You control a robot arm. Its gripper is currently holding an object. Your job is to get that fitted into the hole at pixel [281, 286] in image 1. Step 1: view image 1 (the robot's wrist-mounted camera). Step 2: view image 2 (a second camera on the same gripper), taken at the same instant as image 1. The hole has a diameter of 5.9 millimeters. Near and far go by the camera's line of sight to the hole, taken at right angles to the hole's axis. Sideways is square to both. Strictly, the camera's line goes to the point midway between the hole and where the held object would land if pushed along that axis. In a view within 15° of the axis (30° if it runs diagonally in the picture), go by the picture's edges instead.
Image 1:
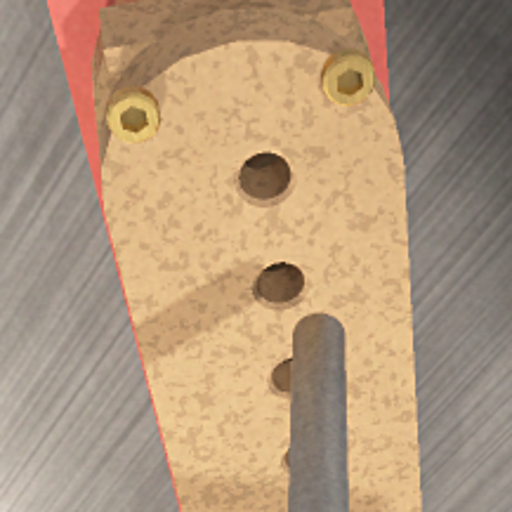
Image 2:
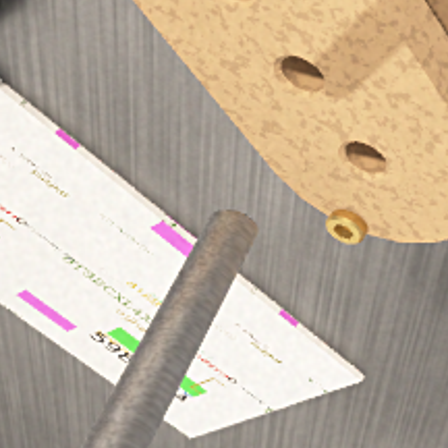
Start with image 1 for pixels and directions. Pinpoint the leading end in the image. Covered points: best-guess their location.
(319, 332)
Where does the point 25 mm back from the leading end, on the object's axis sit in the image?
(318, 483)
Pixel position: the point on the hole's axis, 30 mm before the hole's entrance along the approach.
(320, 460)
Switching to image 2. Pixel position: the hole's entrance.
(300, 77)
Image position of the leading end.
(235, 222)
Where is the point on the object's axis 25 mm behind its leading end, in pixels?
(139, 402)
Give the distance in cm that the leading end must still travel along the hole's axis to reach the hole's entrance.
1.9 cm
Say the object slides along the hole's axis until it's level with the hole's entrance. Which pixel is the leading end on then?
(319, 123)
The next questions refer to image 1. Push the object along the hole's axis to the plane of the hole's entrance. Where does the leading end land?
(293, 230)
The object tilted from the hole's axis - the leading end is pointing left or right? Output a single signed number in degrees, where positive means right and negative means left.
+8
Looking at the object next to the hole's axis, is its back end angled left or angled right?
Left
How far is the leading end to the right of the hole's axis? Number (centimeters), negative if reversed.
+0.3
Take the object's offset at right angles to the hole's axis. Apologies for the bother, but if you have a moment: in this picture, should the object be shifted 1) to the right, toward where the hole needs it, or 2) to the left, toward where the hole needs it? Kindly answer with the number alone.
2
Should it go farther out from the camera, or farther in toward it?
Farther out from the camera, 7 mm.
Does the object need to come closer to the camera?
No.
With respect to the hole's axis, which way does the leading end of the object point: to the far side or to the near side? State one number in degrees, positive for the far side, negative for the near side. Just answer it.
+7
